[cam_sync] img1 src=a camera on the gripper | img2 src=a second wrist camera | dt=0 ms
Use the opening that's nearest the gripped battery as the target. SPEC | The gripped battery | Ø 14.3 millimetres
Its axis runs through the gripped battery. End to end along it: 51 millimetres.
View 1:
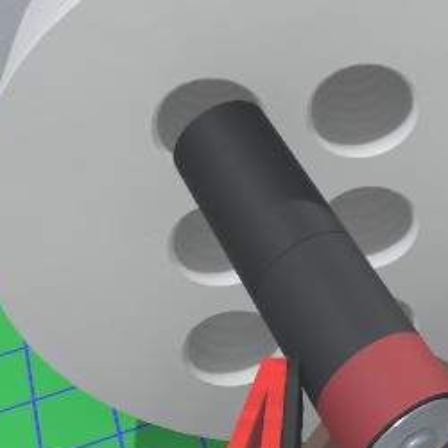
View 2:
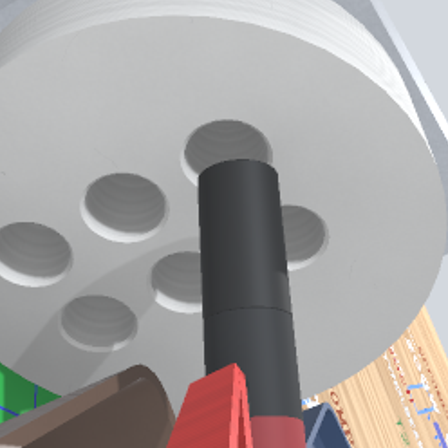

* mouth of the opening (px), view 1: [210, 126]
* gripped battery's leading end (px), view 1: [219, 138]
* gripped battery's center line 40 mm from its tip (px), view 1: [365, 367]
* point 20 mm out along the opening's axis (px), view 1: [210, 220]
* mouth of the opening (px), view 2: [226, 158]
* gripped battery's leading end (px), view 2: [237, 177]
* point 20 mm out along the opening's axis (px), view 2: [226, 231]
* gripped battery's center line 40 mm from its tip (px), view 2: [254, 416]
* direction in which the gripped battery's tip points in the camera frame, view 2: [-0.07, -0.83, 0.56]
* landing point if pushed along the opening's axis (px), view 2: [237, 160]
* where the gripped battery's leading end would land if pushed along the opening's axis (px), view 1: [219, 117]
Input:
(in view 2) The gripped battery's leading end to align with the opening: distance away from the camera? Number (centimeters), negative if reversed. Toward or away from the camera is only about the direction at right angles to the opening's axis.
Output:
-0.1
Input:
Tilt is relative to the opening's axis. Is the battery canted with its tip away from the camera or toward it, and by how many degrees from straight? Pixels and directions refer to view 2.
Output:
Tip toward the camera, 25°
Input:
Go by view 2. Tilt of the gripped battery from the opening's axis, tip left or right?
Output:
left
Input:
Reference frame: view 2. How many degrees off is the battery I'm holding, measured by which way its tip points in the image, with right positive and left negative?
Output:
-3°
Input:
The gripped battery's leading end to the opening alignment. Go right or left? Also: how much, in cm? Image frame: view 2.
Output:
left, 0.2 cm
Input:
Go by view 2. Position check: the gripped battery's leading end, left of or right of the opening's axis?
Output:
right
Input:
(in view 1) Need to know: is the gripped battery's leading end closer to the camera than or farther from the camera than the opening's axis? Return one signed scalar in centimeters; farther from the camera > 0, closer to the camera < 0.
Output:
-0.2
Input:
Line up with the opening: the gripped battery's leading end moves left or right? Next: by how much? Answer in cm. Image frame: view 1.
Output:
left, 0.1 cm
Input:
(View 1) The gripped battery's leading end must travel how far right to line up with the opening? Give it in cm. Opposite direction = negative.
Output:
-0.1
